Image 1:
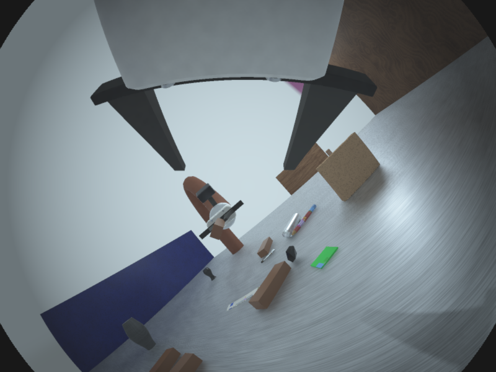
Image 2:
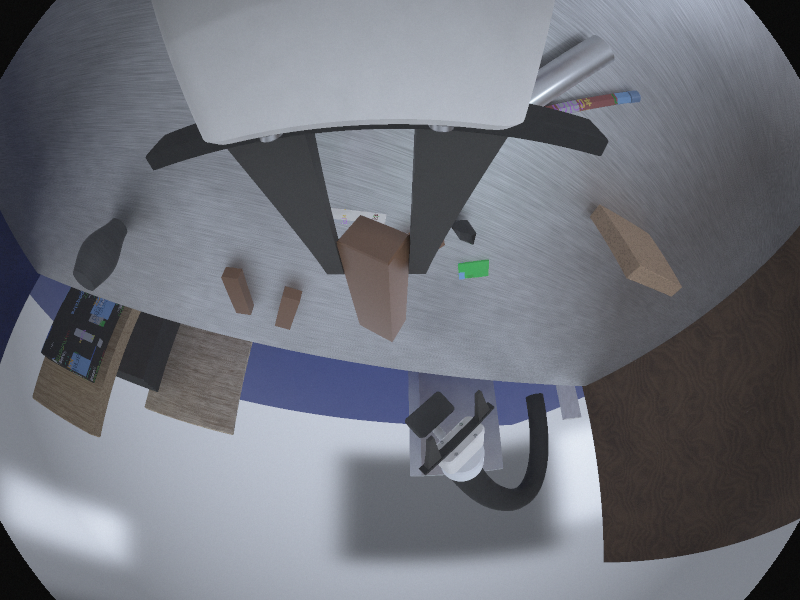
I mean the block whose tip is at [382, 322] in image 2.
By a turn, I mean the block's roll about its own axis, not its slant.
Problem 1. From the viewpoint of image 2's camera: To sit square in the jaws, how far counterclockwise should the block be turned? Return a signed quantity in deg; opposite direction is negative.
+29
